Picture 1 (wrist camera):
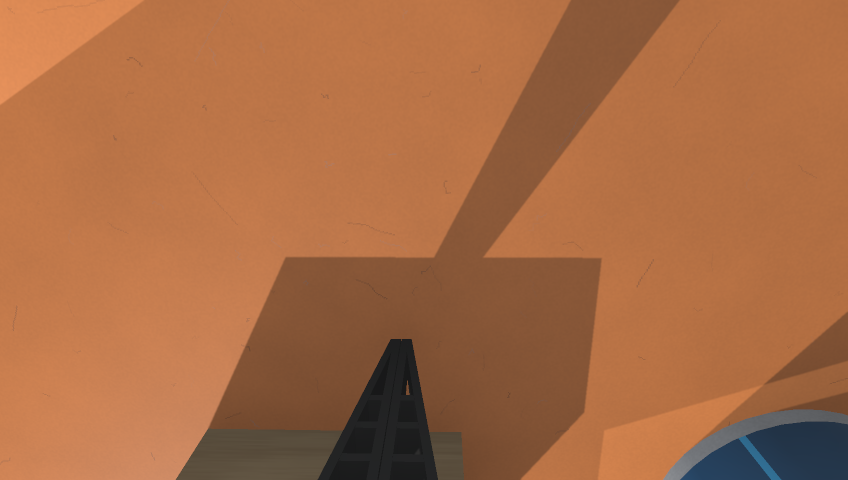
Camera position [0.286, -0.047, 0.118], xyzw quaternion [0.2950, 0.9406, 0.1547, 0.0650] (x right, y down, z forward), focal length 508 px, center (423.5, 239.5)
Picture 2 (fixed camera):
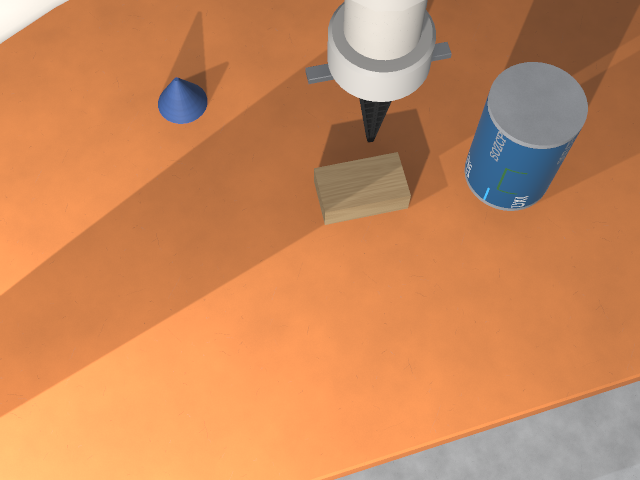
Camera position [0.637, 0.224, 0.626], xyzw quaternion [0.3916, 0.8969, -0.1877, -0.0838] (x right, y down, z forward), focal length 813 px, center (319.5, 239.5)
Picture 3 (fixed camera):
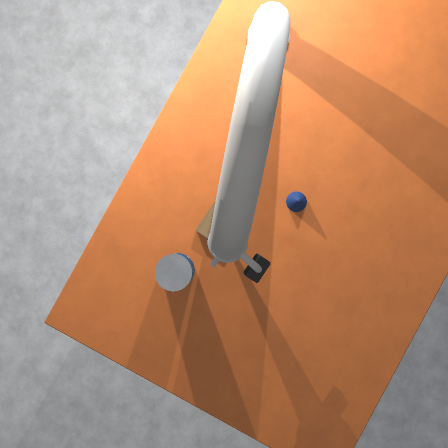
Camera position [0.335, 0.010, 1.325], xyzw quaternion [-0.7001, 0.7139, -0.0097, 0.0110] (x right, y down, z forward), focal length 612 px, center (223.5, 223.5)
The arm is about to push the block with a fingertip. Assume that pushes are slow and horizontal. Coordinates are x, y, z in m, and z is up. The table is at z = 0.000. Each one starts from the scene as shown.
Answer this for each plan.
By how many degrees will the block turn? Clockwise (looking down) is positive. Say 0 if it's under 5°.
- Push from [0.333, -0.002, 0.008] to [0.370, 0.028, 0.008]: 0
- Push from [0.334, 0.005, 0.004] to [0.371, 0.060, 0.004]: 46
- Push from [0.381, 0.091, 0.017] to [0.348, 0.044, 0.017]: -36
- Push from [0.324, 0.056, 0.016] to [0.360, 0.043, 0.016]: 0
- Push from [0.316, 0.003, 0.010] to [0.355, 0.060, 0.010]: 33
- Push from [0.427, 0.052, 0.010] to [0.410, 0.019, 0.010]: 22
